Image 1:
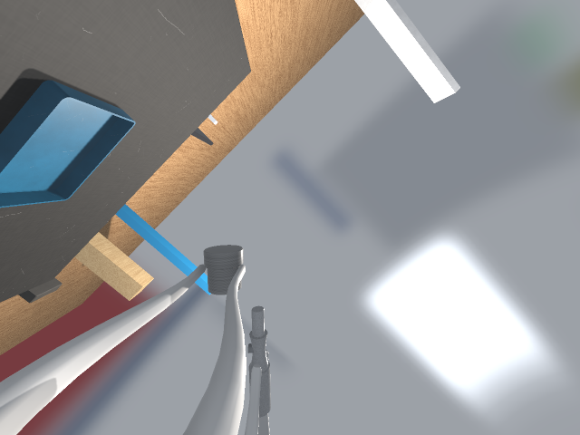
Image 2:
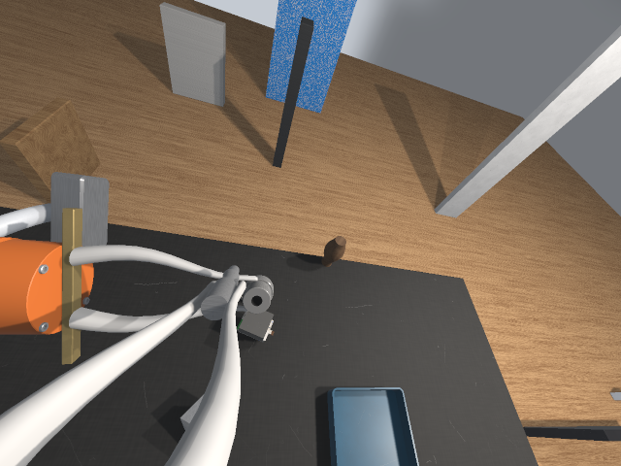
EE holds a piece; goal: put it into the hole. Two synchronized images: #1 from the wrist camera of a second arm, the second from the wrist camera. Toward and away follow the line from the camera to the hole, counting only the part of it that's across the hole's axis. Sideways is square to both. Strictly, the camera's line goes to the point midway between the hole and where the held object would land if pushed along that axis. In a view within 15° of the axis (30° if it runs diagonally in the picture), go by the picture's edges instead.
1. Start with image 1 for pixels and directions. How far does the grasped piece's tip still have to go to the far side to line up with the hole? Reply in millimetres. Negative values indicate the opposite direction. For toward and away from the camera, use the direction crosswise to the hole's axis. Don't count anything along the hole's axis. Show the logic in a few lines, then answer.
Image 1: tip at (257, 309), hole at (225, 288)
Image 2: tip at (234, 270), hole at (256, 300)
Let g be the gap along the axis, d the offset away from image 1's camera, and s the offset to the right in image 1
s ≈ 17.3 mm
In image 1 it looks 12.3 mm out along the axis: 0.93 g - 0.36 d + 0.02 s = 12.3
In image 2 it looks -18.1 mm across the axis (right is positive): 0.99 d + 0.15 s = -18.1
Solving: g = 4.8 mm, d = -20.9 mm
=> +20.9
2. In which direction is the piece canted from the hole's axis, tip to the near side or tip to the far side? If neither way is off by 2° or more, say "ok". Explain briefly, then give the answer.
Tip at (257, 309)
50 mm back along its center line: (260, 395)
If it were straight, that would be at (259, 397)
The difference has a component of 1.9 px to the far side
At about 1.55 px/mm, that's 1.9 / 1.55 = 1.2 mm
Its back end leans asin(1.2 / 50) = 1° that way, so its tip points to the near side
=> ok
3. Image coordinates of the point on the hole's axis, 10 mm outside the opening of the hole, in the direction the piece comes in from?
(225, 304)
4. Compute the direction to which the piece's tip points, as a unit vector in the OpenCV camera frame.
[-0.01, -0.99, -0.12]
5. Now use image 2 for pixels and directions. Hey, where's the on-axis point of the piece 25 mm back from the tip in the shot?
(227, 282)
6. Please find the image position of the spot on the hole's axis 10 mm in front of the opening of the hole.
(255, 307)
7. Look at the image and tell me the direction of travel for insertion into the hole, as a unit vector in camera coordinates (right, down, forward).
[-0.14, -0.13, 0.98]
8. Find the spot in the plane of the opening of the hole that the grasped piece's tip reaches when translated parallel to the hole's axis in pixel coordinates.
(235, 268)
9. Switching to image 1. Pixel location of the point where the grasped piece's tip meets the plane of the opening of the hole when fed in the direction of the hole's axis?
(257, 300)
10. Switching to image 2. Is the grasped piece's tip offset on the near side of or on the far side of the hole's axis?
near side
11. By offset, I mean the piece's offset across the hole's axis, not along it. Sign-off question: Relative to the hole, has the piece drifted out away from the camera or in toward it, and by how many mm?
In toward the camera, 17.4 mm
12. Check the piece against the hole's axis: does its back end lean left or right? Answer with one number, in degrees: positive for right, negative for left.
+1
